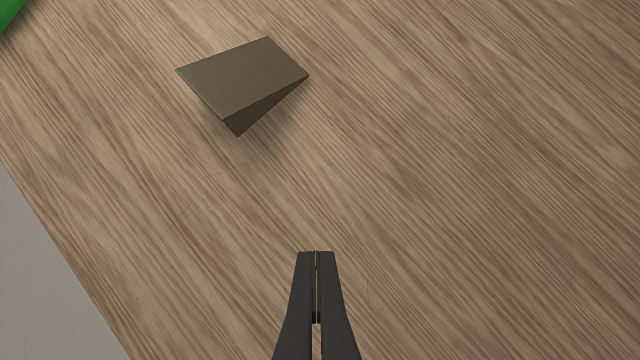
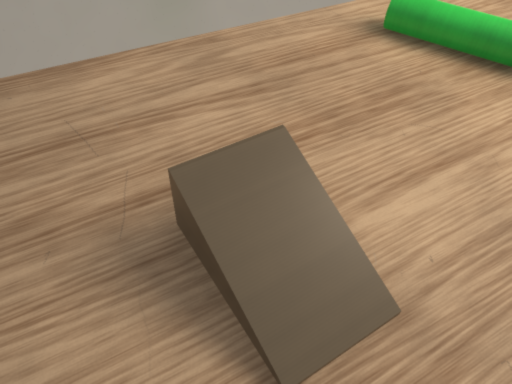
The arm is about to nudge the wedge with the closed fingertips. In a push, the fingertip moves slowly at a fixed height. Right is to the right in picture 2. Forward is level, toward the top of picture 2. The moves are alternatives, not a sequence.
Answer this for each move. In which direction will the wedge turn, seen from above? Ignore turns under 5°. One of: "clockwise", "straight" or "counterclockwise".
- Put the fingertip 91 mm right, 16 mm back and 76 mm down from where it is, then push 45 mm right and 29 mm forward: counterclockwise
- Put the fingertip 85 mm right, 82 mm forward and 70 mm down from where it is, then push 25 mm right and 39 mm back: counterclockwise
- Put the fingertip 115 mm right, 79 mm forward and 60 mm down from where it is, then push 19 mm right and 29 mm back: straight
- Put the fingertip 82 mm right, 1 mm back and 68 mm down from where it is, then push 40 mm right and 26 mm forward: straight
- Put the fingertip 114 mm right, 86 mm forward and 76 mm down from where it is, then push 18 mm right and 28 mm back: straight
